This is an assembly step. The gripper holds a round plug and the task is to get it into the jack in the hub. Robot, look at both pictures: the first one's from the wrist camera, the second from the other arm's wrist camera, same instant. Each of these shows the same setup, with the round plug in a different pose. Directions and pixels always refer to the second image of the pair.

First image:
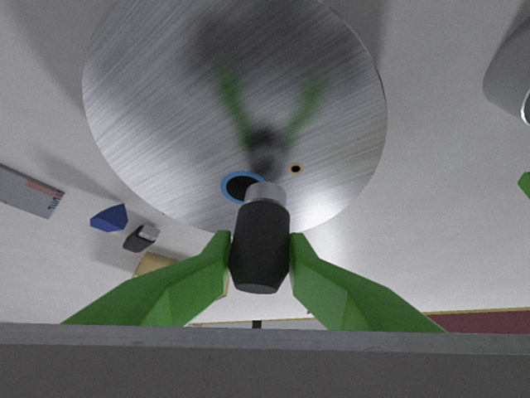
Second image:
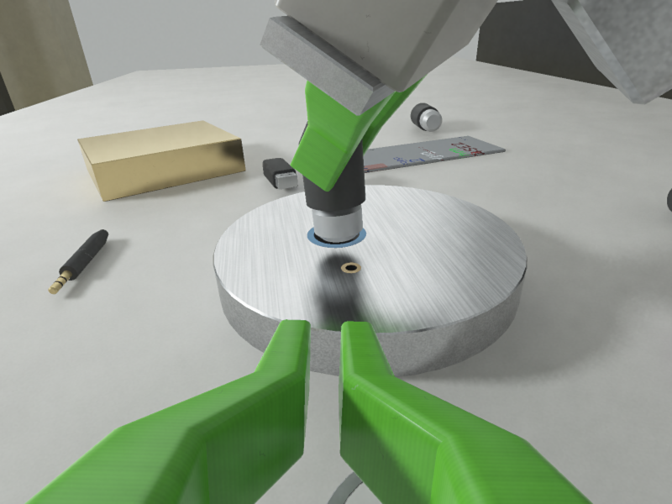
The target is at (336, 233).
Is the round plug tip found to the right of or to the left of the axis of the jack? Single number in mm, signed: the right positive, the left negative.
1.0

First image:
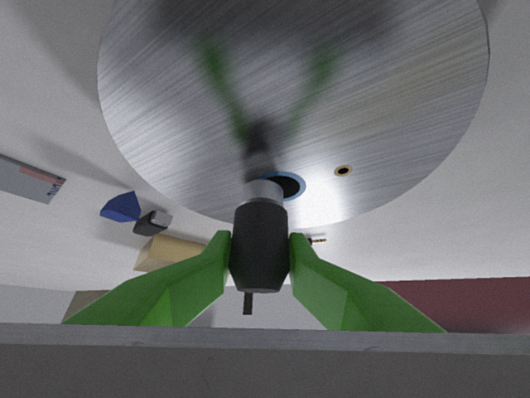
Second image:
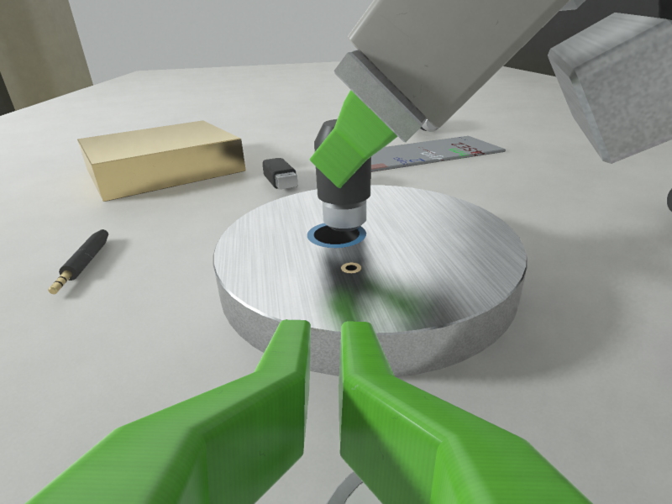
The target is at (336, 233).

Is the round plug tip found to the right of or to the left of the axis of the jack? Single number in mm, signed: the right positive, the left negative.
3.7

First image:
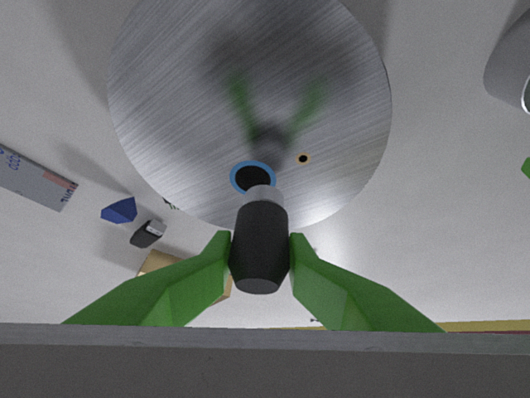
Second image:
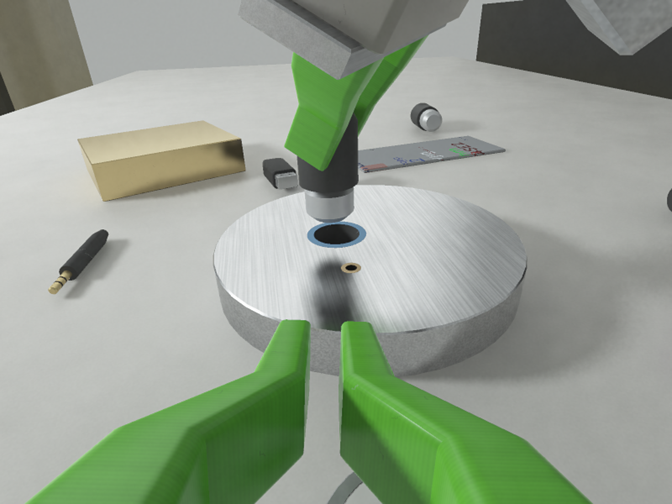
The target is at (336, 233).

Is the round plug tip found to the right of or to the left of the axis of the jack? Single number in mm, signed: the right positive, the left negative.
-2.2

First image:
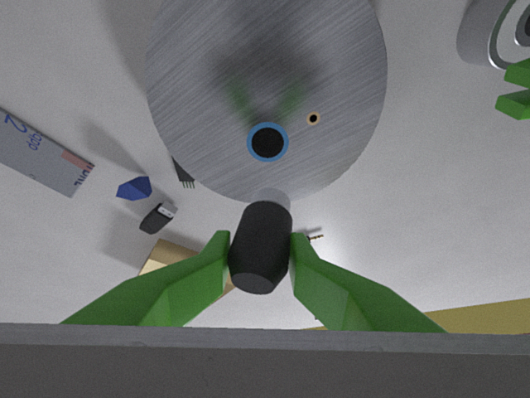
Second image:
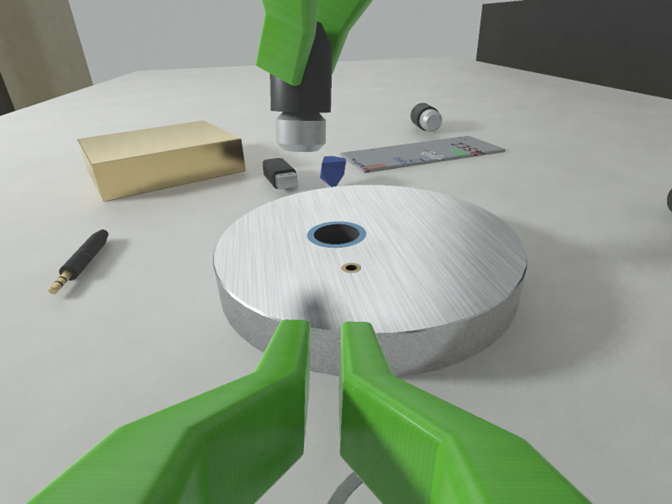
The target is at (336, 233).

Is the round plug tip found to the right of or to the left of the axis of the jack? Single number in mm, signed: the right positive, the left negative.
-12.4
